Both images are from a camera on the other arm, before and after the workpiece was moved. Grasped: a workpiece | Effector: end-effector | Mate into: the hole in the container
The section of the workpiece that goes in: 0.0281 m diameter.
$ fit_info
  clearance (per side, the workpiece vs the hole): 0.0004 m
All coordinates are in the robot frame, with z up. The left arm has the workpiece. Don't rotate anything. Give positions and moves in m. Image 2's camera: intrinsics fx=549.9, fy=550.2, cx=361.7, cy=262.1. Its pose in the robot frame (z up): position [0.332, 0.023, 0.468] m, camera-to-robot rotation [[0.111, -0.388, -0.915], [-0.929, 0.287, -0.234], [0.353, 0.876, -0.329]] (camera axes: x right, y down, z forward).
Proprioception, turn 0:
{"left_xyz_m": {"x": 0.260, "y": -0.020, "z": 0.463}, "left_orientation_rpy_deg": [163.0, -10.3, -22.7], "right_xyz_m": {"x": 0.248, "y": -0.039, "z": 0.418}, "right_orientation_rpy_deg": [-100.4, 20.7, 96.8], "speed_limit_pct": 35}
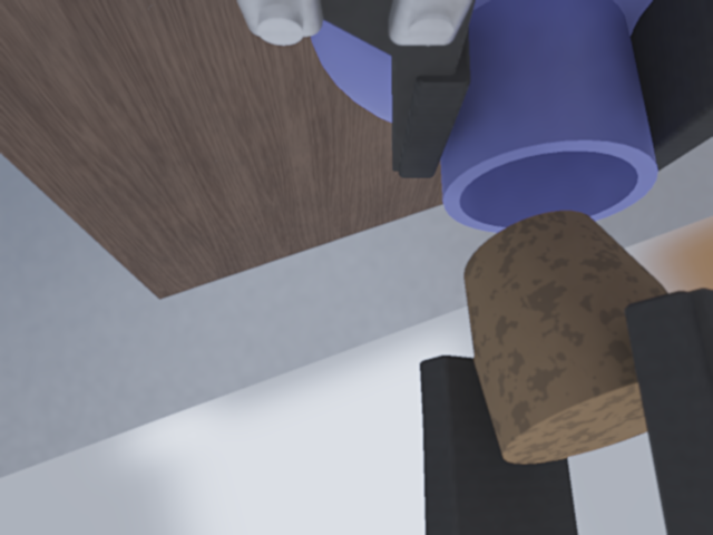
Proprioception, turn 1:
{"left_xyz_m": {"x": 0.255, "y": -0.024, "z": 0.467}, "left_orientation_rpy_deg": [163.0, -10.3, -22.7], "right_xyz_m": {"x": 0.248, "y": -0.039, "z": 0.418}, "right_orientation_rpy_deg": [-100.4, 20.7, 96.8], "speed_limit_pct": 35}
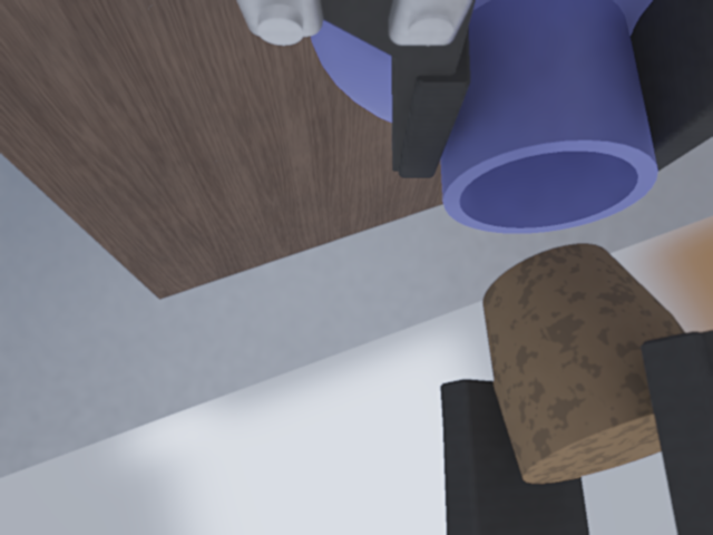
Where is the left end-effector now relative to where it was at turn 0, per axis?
{"x": -0.005, "y": -0.004, "z": 0.004}
